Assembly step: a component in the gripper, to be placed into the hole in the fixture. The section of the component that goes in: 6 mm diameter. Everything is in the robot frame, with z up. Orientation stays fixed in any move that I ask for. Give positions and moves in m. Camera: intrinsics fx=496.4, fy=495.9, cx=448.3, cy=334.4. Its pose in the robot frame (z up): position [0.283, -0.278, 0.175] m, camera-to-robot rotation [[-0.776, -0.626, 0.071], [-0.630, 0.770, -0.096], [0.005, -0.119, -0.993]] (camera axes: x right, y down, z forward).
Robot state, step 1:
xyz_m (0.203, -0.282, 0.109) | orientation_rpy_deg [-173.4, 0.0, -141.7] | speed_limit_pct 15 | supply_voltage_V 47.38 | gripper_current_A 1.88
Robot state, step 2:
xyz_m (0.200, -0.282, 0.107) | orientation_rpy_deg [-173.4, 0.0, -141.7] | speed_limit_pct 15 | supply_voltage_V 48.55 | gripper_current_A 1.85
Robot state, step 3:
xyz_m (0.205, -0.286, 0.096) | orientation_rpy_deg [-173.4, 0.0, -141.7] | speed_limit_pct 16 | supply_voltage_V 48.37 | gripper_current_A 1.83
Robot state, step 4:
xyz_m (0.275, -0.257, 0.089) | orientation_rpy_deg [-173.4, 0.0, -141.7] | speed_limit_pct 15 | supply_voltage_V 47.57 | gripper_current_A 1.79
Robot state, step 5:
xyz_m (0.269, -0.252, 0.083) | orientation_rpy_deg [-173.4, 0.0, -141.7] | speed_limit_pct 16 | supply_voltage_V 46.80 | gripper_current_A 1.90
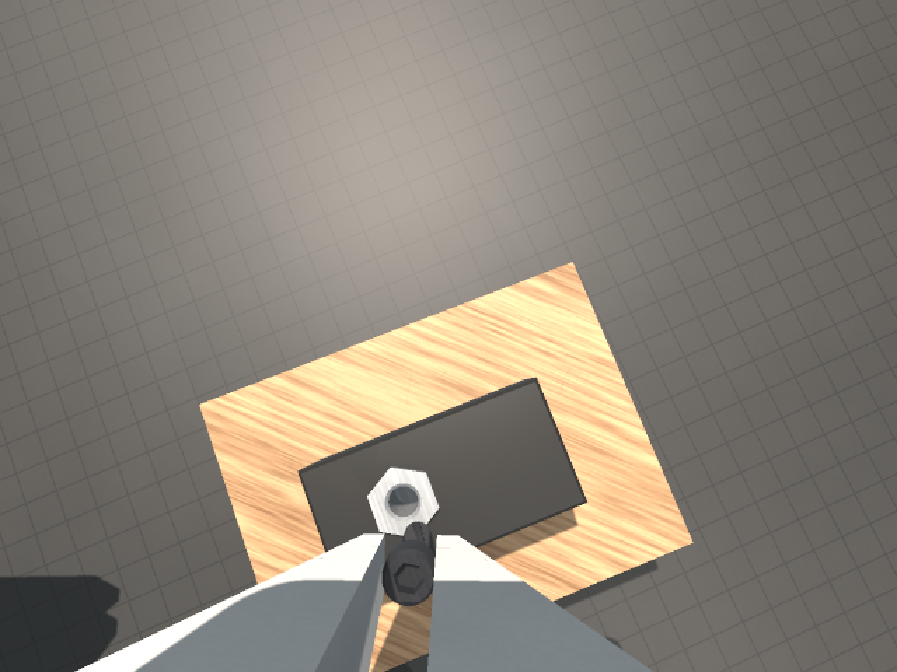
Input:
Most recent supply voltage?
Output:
46.80 V
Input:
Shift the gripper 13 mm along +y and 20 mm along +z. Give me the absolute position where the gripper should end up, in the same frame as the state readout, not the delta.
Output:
(0.269, -0.239, 0.103)
